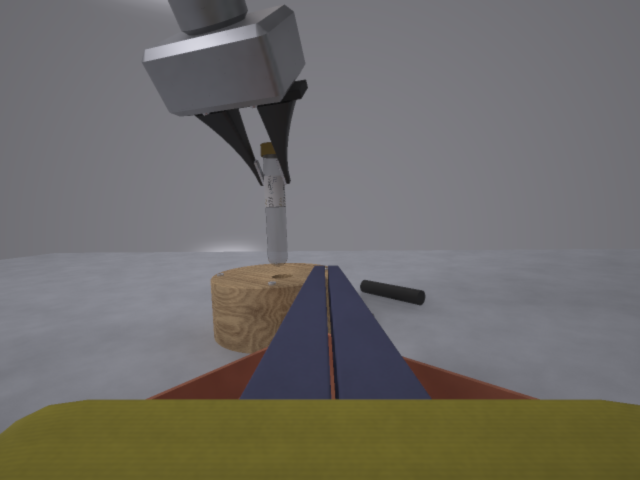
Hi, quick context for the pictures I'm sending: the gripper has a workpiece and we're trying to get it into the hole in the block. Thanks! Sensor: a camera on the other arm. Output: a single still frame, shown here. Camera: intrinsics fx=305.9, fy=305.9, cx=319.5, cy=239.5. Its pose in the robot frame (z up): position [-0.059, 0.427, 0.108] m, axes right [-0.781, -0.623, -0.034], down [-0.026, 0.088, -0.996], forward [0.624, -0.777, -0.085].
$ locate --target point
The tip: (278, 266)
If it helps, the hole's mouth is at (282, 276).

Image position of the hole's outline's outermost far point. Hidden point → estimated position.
(282, 274)

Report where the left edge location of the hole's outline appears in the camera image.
(271, 276)

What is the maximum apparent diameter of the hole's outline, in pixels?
21

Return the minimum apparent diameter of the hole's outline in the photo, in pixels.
4

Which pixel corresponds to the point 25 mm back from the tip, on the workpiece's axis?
(276, 236)

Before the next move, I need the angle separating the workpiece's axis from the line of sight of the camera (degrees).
81

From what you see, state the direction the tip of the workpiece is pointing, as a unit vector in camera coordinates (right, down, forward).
[0.03, 1.00, 0.08]

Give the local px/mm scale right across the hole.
1.1

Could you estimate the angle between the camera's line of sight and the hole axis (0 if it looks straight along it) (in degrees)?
79

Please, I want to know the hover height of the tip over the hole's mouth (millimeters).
12

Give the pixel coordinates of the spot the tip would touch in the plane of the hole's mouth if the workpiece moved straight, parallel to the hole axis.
(278, 279)

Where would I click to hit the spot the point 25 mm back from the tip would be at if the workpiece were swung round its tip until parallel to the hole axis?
(276, 236)

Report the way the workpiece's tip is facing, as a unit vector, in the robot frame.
[0.00, 0.00, -1.00]

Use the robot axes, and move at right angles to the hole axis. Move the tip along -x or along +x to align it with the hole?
+x

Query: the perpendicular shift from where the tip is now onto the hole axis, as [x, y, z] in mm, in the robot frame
[8.7, -12.5, 0.0]

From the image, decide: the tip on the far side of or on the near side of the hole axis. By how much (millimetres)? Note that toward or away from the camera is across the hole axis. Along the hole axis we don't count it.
Can't tell exactly from this view: somewhere between 32 mm to the near side and 12 mm to the near side. I'd look again from closer, or from another side.

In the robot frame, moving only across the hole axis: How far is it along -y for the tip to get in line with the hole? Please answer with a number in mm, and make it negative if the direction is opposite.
12
